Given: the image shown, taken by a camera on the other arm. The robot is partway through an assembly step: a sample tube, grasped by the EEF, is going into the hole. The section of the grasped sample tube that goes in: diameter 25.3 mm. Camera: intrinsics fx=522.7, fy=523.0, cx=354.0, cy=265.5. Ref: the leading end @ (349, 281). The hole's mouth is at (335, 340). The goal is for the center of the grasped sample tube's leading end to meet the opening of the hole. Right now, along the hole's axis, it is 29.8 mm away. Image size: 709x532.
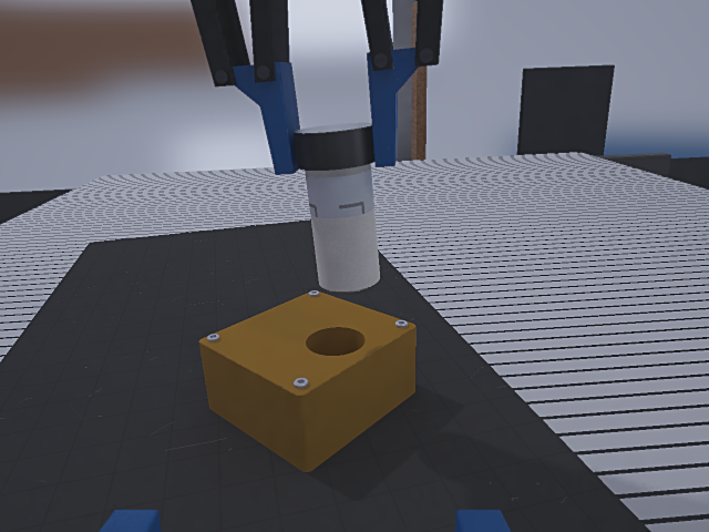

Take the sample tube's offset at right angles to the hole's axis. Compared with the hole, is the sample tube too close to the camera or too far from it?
Too close
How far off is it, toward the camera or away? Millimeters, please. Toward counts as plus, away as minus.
+5 mm
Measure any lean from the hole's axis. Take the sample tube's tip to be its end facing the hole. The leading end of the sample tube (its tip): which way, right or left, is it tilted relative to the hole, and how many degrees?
Right, 3°
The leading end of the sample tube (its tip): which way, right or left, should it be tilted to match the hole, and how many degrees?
Left, 3°
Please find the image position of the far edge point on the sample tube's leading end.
(348, 272)
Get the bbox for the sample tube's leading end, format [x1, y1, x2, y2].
[322, 271, 377, 292]
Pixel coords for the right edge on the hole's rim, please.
(365, 339)
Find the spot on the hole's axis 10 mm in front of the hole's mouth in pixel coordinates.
(334, 320)
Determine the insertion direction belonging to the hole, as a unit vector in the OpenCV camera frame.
[0.04, 0.94, 0.35]
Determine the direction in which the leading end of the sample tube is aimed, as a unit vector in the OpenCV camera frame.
[0.09, 0.94, 0.34]
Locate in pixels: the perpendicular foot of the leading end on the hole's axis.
(332, 278)
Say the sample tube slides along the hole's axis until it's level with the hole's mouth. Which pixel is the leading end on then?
(352, 345)
